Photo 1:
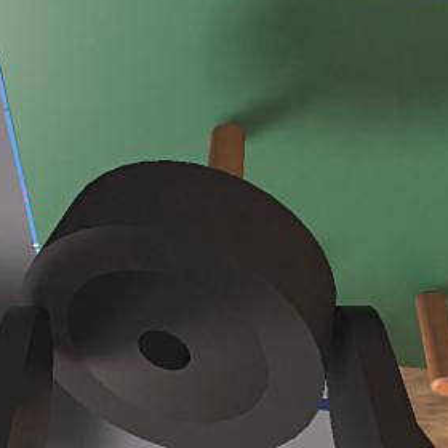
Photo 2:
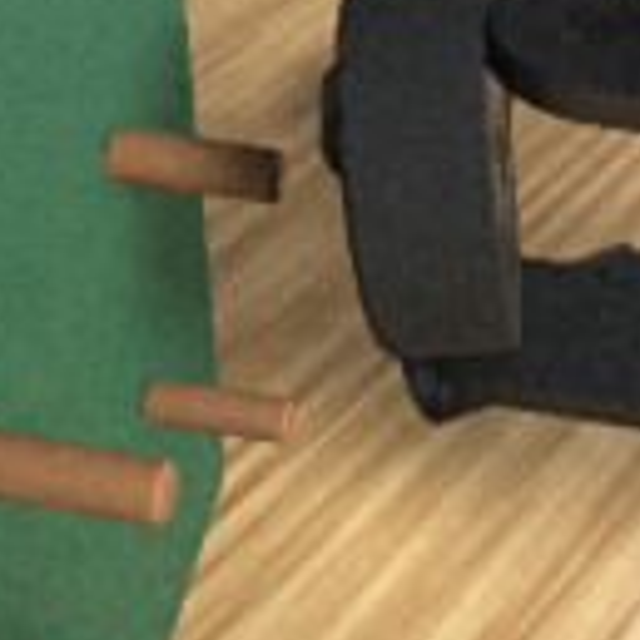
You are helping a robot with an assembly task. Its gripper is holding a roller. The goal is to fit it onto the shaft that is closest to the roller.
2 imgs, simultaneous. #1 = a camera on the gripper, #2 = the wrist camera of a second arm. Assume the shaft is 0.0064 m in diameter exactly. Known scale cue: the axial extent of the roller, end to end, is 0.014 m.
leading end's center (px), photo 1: (194, 273)
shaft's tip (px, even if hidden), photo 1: (221, 220)
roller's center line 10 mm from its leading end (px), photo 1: (173, 325)
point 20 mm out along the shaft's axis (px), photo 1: (213, 333)
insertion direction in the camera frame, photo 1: [0.10, -0.60, 0.79]
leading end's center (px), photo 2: (371, 169)
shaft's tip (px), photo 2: (282, 177)
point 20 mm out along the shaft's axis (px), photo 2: (458, 203)
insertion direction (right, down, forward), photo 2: [-0.98, -0.15, 0.13]
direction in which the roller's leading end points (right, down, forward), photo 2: [-0.98, 0.08, 0.17]
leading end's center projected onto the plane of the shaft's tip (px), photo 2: (281, 156)
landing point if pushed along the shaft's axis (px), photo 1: (199, 220)

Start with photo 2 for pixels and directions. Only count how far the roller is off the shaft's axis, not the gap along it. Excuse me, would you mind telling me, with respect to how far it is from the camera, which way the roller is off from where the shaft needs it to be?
Too near the camera

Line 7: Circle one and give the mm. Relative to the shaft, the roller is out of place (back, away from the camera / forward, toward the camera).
Forward, toward the camera, 2.6 mm

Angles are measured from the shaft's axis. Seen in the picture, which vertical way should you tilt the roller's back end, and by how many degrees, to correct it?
Down, 14°

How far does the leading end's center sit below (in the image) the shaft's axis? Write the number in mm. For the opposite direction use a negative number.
-2.4
